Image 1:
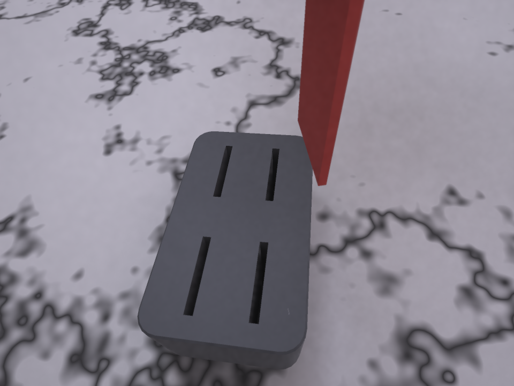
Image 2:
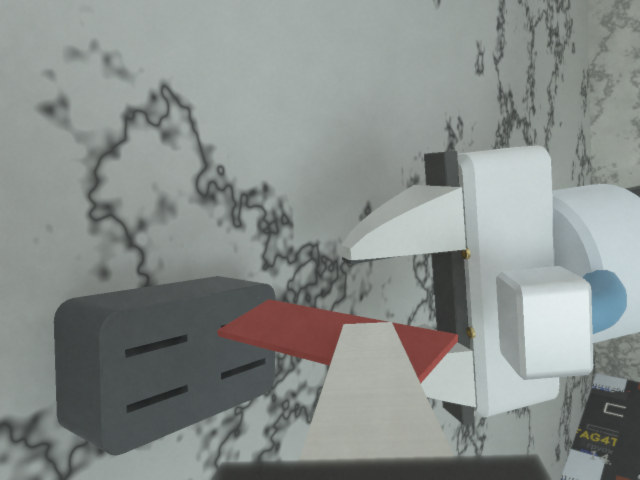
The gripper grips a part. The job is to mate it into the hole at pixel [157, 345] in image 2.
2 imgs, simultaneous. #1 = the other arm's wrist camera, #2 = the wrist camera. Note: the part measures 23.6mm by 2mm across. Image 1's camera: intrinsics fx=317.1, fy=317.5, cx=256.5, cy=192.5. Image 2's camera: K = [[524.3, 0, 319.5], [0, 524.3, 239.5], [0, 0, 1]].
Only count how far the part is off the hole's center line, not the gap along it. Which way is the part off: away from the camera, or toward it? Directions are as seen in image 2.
away
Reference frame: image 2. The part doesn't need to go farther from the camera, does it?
No, it doesn't.
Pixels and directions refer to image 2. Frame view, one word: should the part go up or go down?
down
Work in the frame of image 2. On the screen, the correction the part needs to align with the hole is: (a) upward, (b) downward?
(b) downward
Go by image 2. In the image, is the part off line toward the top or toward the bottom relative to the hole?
Toward the top
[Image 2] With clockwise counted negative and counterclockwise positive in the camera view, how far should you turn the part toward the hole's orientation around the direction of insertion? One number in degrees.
-15°
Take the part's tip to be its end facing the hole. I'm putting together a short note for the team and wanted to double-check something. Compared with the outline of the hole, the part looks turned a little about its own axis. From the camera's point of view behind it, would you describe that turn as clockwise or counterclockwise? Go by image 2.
Counterclockwise
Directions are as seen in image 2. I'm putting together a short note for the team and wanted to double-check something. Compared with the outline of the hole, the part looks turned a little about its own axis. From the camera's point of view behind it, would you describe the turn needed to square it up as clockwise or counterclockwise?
Clockwise
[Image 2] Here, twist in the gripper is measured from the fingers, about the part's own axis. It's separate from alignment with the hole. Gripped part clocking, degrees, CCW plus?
+7°
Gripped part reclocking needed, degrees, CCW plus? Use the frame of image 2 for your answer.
-7°
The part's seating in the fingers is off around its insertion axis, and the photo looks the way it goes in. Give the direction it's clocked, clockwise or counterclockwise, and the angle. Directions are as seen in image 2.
counterclockwise, 7°
